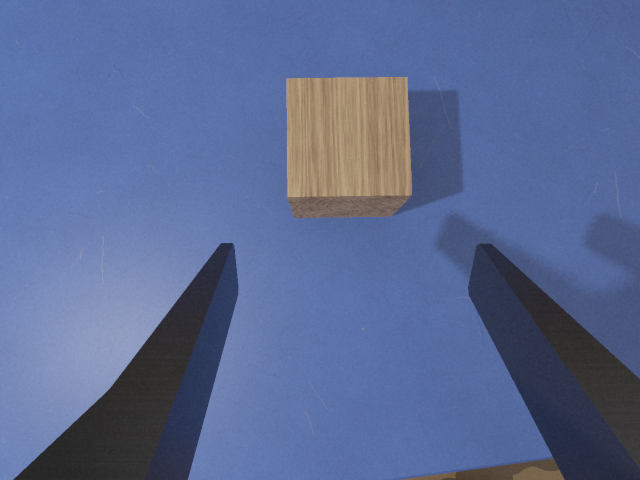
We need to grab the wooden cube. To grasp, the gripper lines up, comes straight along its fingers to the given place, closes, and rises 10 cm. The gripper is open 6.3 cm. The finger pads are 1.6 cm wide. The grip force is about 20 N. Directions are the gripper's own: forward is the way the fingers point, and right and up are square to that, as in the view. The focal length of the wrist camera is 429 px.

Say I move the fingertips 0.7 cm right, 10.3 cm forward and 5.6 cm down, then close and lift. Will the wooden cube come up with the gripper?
No

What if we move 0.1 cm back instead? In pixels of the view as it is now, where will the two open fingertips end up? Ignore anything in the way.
[236, 267] and [472, 268]

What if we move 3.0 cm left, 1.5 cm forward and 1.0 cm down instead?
[149, 267] and [353, 268]

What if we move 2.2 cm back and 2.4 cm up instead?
[206, 221] and [529, 222]

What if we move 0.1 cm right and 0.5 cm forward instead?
[242, 257] and [470, 258]
